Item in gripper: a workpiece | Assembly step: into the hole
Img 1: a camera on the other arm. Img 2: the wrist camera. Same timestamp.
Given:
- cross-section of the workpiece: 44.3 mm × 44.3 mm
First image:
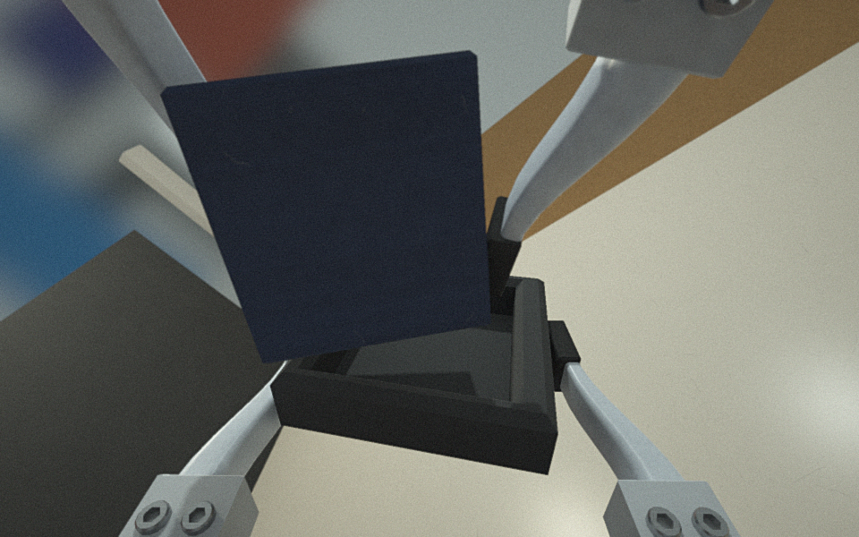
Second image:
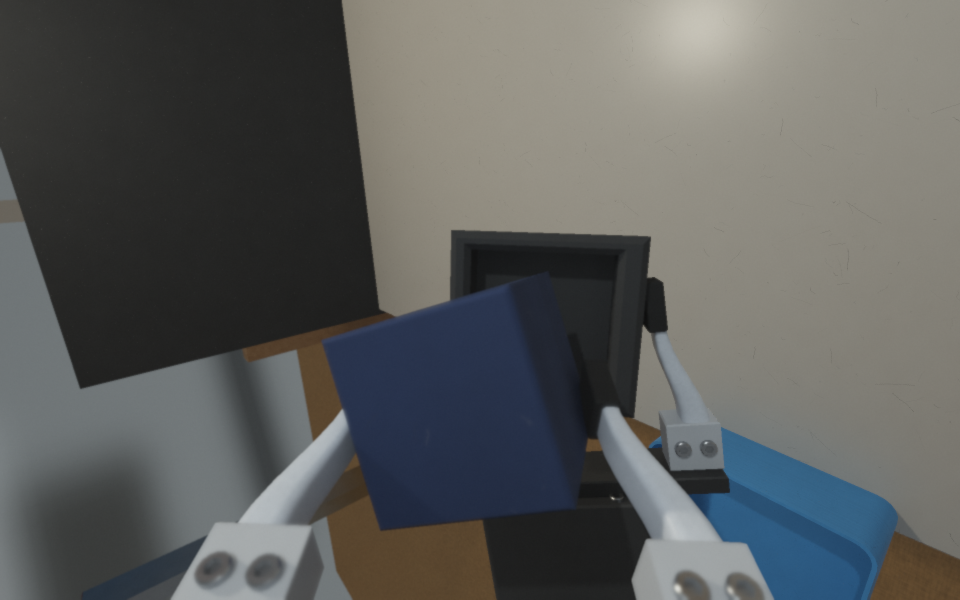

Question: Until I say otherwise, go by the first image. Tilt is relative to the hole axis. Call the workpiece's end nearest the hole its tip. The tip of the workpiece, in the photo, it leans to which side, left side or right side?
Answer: right
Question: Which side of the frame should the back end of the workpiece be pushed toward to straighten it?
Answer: Right
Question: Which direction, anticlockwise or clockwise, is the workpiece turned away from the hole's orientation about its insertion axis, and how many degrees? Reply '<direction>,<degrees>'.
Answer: anticlockwise,20
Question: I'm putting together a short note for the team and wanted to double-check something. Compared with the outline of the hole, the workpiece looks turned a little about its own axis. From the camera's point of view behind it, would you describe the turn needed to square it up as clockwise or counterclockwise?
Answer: Clockwise
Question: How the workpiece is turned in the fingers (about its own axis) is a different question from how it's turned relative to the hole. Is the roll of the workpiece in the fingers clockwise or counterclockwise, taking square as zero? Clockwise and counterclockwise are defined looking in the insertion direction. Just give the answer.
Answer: counterclockwise
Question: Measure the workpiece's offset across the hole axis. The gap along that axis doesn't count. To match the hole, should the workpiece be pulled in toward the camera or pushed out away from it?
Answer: Pushed out
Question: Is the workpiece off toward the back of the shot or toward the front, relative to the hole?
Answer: Toward the front
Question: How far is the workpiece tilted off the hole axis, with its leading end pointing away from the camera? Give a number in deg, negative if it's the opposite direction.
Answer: -4
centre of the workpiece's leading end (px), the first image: [378, 291]
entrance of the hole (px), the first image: [428, 316]
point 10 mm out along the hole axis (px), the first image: [428, 286]
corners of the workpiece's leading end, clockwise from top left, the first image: [303, 268], [447, 245], [485, 325], [269, 363]
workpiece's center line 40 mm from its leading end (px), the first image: [344, 118]
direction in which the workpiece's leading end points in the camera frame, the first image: [0.11, 0.89, 0.44]
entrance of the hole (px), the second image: [538, 325]
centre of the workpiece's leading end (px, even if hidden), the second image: [499, 360]
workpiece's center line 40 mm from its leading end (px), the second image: [452, 405]
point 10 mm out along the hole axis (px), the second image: [536, 332]
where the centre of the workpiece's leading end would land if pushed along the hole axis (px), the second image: [505, 349]
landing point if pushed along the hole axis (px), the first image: [381, 332]
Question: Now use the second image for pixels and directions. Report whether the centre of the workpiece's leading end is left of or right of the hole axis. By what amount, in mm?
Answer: left, 10.9 mm
